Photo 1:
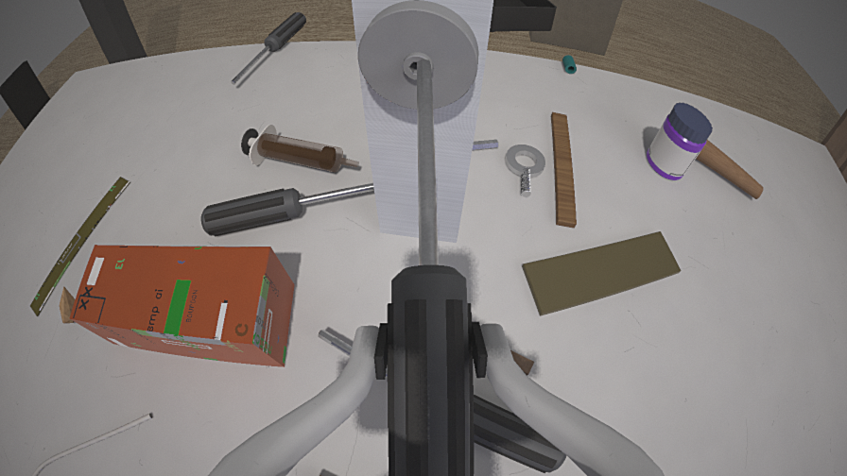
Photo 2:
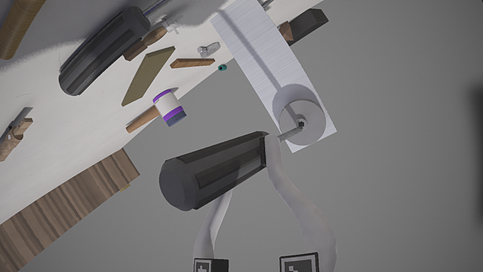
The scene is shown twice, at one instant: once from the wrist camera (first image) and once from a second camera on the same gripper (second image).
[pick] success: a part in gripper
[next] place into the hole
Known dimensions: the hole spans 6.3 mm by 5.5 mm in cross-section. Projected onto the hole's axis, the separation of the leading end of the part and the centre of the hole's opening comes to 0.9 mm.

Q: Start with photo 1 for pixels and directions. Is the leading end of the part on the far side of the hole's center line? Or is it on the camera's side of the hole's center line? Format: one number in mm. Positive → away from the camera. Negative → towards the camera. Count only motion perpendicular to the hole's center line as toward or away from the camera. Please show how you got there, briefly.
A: Photo 1: tip at [423, 63], hole at [417, 68]
Photo 2: tip at [300, 128], hole at [301, 124]
Let g be the gap along the axis, d the offset away from photo 1's camera, and s the offset to the right in photo 1
s ≈ 1.9 mm
In photo 1 it looks -2.8 mm out along the axis: 0.55 g + 0.83 d - 0.01 s = -2.8
In photo 2 it looks 4.4 mm out along the axis: 0.3 g - 0.88 d + 0.36 s = 4.4
Solving: g = 0.9 mm, d = -3.9 mm
So: -3.9
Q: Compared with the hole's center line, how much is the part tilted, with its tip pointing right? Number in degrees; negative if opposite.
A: -12
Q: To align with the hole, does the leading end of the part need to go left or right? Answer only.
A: Left
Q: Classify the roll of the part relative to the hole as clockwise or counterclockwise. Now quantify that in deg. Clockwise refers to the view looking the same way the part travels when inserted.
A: Clockwise, 16°
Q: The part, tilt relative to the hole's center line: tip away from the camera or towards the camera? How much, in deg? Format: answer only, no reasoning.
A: Towards, 13°
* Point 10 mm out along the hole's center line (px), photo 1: [413, 82]
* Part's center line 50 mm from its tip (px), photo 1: [426, 178]
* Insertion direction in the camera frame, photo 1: [0.15, -0.82, 0.55]
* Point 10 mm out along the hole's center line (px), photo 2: [301, 127]
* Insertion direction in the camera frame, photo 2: [0.31, -0.32, 0.90]
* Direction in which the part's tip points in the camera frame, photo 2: [0.56, -0.15, 0.81]
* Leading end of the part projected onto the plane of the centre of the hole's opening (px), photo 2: [300, 128]
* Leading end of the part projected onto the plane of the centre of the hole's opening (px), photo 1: [424, 61]
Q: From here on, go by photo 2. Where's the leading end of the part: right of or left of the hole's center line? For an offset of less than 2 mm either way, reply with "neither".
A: neither
